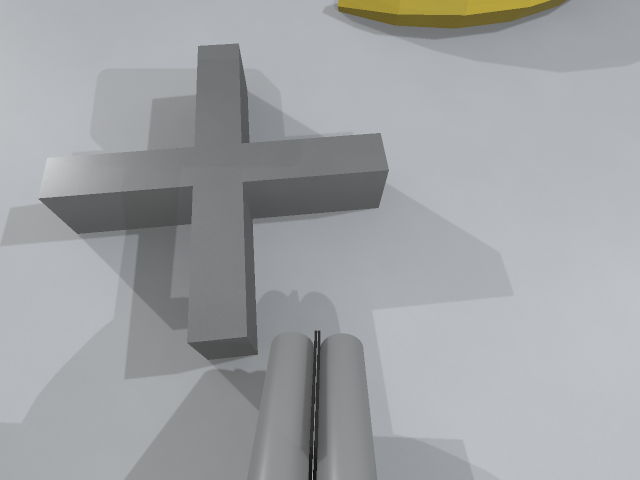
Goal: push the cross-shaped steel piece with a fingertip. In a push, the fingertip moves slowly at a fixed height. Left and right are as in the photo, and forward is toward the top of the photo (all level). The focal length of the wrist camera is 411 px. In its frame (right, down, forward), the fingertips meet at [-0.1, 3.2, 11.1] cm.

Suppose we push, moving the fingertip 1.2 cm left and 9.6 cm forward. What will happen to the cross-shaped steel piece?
It slides, and turns counterclockwise by about 35° (seen from above).
